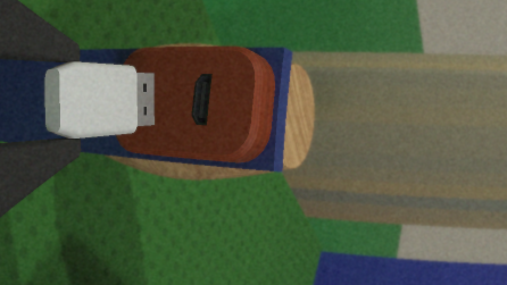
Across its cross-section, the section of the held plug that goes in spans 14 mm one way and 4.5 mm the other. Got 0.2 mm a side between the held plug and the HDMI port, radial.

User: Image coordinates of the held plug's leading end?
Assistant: (148, 99)

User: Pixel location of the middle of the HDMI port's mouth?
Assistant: (201, 99)

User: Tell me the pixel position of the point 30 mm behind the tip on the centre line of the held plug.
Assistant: (72, 100)

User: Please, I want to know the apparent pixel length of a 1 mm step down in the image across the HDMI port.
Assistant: 3.3

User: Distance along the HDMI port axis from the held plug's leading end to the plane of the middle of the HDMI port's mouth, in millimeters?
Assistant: 21 mm

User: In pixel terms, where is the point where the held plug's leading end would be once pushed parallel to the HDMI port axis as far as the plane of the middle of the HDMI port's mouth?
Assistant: (189, 110)

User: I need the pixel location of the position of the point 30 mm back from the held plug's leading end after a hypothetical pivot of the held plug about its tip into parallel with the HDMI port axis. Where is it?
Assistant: (75, 78)

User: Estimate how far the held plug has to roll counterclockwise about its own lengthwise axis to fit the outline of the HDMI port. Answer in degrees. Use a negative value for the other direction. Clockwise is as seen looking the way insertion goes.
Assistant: -2

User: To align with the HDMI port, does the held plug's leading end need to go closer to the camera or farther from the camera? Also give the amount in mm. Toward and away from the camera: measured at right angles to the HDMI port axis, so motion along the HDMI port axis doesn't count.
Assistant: closer, 4 mm

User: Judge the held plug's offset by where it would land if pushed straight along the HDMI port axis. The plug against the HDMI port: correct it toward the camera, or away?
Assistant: toward the camera

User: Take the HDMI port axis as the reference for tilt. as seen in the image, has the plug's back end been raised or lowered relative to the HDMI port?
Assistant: it's been lowered.

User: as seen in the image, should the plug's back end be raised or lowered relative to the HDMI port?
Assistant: it should be raised.
